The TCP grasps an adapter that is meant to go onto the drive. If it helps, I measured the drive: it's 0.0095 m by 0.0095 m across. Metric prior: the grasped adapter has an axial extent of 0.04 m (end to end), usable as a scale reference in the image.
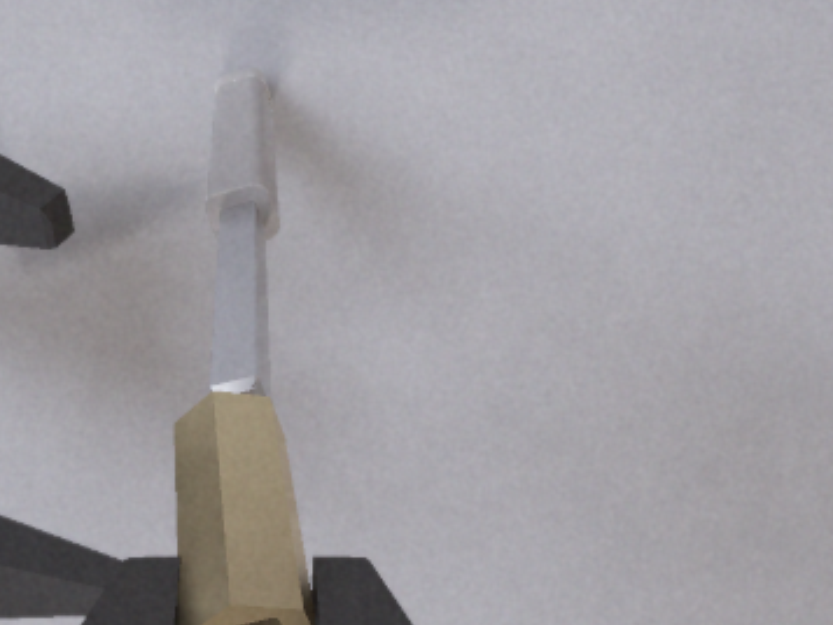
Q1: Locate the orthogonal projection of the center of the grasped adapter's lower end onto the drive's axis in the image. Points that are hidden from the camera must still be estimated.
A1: (240,441)
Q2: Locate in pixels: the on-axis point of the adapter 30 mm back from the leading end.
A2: (244,578)
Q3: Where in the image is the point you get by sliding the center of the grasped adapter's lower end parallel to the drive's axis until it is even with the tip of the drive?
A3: (230,394)
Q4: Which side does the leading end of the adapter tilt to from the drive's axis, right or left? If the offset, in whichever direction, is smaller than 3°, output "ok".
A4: Left
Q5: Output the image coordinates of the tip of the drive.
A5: (240,406)
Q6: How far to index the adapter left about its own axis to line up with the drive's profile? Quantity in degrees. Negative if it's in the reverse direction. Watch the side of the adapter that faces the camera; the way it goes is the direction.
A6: 1
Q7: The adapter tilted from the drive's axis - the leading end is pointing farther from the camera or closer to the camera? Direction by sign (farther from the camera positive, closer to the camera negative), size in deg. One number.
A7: -4
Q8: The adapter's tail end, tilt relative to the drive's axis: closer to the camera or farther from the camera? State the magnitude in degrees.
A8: Farther, 4°
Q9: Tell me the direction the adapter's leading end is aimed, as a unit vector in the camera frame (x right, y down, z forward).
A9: [-0.09, -0.56, 0.82]
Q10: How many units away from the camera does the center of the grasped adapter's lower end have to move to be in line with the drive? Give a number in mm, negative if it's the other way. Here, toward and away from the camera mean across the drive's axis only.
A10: 2.8
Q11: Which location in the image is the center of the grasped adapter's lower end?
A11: (229,428)
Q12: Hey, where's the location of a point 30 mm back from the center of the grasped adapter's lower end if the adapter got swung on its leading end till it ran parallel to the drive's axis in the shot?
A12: (226,569)
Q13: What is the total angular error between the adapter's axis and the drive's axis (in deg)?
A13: 6°
